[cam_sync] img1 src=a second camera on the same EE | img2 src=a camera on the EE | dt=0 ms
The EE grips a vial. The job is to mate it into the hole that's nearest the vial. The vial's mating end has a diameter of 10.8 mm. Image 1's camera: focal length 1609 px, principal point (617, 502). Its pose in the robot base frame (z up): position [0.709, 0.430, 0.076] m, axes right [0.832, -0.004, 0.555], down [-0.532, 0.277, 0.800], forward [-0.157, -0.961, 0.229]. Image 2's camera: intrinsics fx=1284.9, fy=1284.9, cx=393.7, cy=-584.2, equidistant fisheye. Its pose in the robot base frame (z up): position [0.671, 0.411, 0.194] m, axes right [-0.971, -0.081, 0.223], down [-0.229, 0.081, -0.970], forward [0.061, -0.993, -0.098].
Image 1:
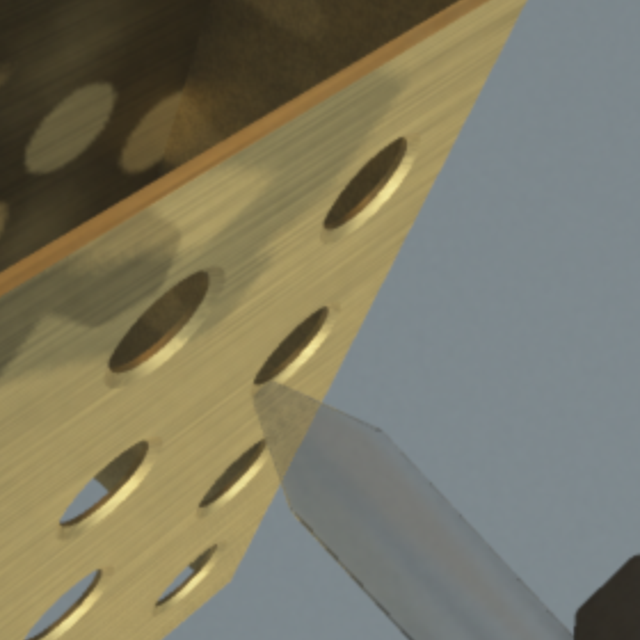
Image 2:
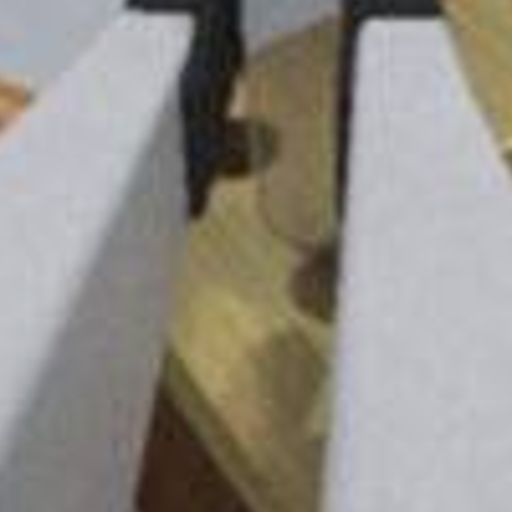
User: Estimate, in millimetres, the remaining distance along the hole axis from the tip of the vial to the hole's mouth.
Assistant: 11.5 mm
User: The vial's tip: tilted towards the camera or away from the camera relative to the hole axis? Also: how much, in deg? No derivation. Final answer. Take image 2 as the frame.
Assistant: Away, 4 degrees
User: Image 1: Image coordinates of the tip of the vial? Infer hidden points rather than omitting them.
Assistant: (263, 391)
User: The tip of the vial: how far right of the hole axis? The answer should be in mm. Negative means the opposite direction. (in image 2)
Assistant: -3.6
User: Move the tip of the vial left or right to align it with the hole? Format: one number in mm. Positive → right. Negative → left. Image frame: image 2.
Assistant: 3.6
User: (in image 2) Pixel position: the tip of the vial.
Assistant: (309, 248)
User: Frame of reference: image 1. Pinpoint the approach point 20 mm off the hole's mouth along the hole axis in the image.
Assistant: (326, 476)
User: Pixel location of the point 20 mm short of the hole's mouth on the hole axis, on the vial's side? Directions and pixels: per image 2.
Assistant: (330, 187)
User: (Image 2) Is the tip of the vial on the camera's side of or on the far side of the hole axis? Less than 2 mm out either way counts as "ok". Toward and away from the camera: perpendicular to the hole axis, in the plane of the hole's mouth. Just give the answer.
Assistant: Camera's side
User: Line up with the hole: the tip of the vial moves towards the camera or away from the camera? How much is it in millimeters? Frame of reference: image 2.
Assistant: Away, 2.5 mm
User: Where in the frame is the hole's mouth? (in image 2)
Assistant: (344, 279)
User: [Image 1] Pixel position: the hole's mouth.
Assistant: (165, 328)
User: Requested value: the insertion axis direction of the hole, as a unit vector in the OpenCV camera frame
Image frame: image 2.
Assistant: [0.06, 0.96, 0.29]
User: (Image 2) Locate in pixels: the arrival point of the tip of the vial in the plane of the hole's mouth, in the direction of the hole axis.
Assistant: (318, 298)
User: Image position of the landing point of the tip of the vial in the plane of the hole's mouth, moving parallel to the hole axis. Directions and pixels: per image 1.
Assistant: (169, 304)
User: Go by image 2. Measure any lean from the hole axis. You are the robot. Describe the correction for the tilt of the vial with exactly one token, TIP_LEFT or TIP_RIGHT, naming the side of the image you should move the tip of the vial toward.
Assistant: TIP_RIGHT
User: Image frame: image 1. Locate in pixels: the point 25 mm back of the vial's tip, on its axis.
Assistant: (454, 598)
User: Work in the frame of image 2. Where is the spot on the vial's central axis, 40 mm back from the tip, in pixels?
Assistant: (291, 39)
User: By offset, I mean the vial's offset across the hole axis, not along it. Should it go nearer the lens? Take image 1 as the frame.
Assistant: No
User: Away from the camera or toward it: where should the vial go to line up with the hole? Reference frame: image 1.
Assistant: Away from it
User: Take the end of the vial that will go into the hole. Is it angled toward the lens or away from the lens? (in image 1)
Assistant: Away from the lens
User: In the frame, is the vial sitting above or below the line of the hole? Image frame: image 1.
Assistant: Above
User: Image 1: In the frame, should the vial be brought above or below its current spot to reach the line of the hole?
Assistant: Below
